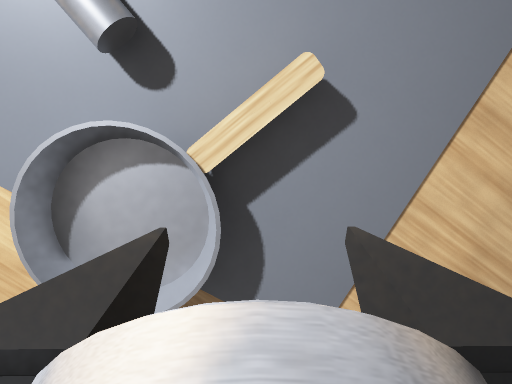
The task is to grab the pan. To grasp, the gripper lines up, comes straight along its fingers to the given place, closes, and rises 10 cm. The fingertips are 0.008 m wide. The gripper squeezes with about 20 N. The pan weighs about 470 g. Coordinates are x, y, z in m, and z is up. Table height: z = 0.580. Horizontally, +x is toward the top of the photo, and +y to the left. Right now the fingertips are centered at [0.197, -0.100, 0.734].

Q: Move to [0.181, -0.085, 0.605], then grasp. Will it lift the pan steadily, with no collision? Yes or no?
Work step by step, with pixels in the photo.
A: Open fingertips: [194, 201] and [277, 200]
Their height above the table: 0.025 m
Way in: clear.
The fingers overlap it by 0.009 m from their tips.
Width at the pads: 0.006 m
Once gripped, the pads press on it about 15° from head-on.
Weight: about 470 g
Center of mass: [135, 213]
That's more twist than the pads can resist.
Answer: No

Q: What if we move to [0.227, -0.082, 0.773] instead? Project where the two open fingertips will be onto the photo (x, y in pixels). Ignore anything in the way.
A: [28, 161] and [319, 158]

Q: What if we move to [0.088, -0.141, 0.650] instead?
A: [271, 352] and [364, 351]

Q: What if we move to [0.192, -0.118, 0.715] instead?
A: [224, 234] and [376, 232]

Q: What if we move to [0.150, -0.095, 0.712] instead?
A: [173, 320] and [314, 319]
